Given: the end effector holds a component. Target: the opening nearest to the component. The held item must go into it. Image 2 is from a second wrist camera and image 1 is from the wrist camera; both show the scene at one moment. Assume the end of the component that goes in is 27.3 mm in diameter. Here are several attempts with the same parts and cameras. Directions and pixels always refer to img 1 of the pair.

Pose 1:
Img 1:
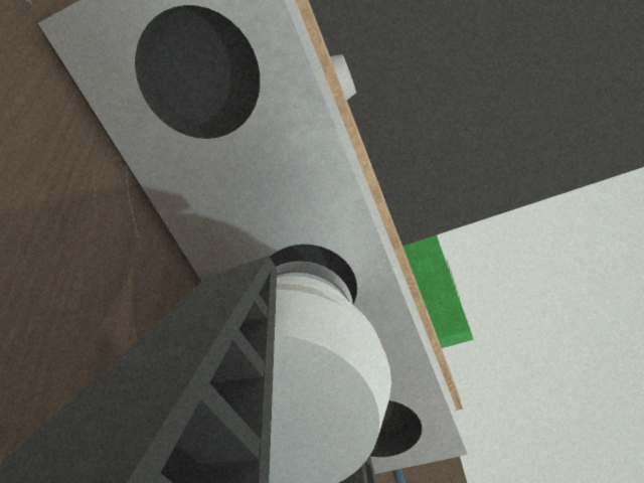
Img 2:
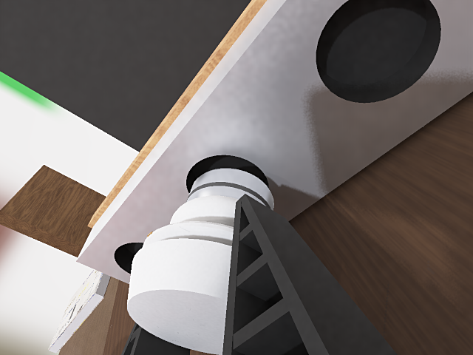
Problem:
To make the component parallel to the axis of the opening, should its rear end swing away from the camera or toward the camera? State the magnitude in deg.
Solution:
Away, 6°
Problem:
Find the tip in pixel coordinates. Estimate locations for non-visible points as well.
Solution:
(302, 304)
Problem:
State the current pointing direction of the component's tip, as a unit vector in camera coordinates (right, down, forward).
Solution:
[0.07, -0.37, 0.93]

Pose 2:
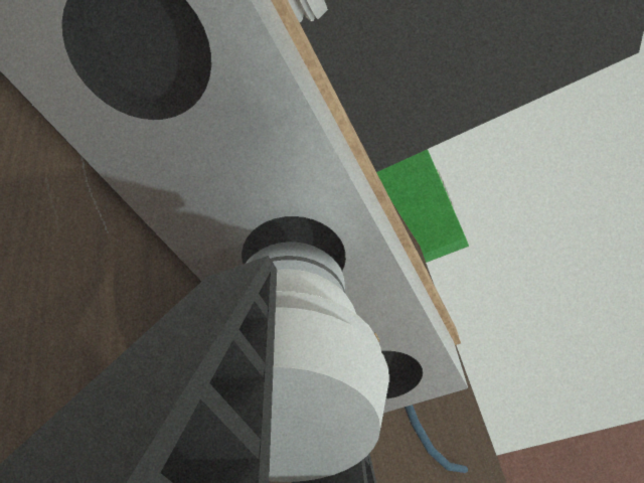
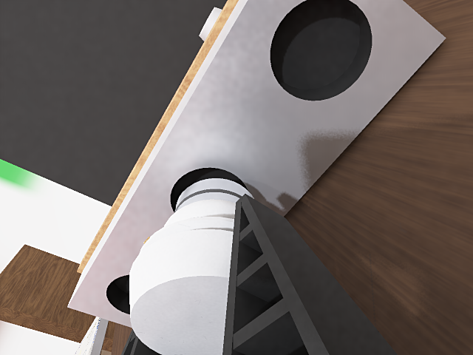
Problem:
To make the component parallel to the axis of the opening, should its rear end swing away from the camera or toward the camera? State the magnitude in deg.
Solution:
Away, 3°
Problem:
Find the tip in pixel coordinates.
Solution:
(292, 281)
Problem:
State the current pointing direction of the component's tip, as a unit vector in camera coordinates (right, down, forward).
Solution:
[0.00, -0.58, 0.81]

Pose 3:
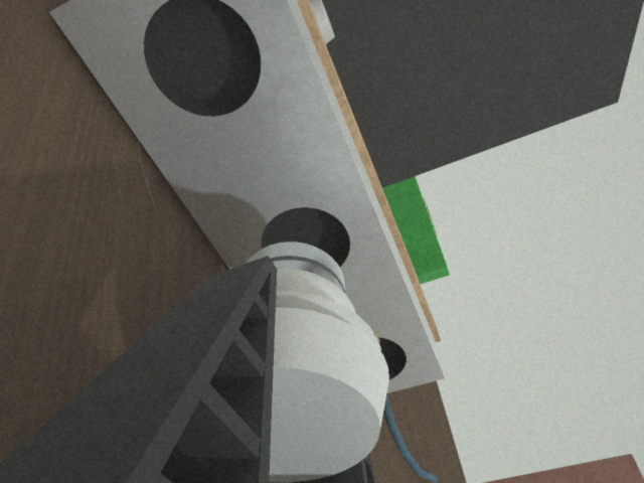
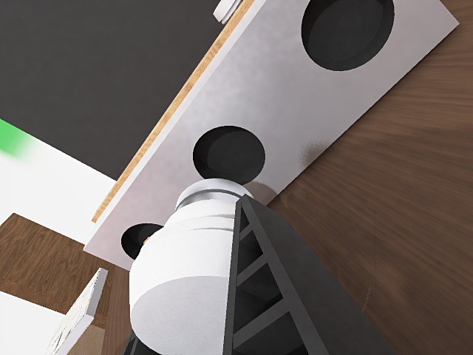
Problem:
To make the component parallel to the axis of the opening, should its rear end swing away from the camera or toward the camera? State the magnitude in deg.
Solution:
0°
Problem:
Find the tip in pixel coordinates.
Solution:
(292, 281)
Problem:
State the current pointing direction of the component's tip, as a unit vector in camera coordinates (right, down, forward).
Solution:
[0.00, -0.58, 0.81]
